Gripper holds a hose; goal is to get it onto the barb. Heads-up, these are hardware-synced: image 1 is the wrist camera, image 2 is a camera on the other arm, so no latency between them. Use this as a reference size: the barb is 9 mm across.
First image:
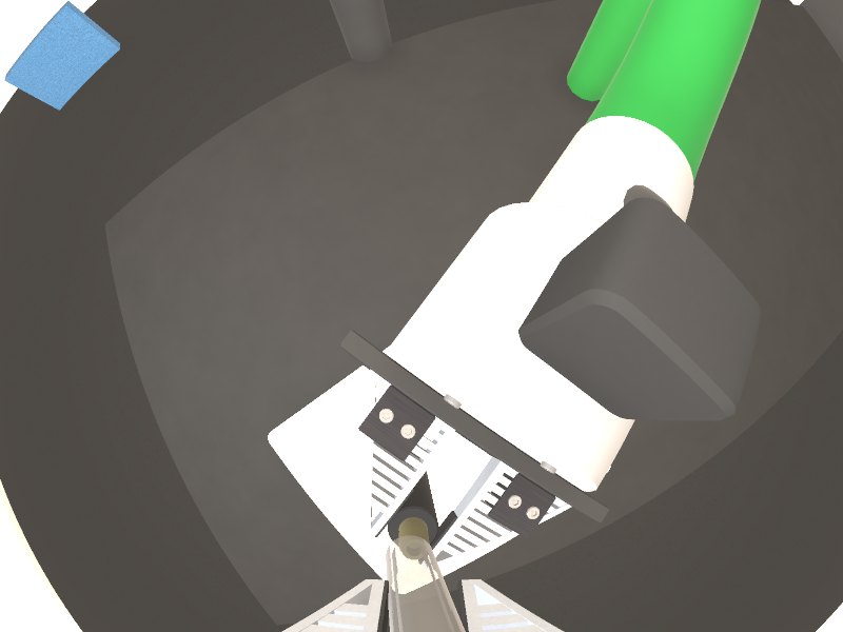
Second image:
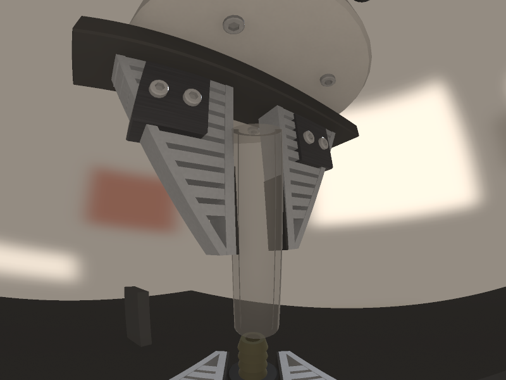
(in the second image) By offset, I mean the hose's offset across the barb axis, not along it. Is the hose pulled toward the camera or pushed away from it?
pushed

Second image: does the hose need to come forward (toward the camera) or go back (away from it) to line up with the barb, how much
forward, 1 mm

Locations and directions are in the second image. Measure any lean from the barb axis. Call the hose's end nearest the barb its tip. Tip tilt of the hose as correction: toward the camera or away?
As correction, the tip should be tilted 6° toward the camera.
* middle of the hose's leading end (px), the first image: [409, 555]
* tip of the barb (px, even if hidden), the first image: [414, 549]
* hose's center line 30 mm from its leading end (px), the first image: [421, 610]
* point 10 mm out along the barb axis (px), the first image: [415, 566]
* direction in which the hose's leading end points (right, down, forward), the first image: [-0.11, 0.23, 0.97]
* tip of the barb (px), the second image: [252, 337]
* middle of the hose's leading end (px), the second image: [256, 326]
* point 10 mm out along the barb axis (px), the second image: [252, 308]
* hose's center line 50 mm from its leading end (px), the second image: [256, 145]
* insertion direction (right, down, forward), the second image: [0.00, 1.00, -0.08]
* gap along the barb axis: 4 mm
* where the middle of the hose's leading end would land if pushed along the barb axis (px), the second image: [256, 336]
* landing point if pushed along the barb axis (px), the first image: [409, 550]
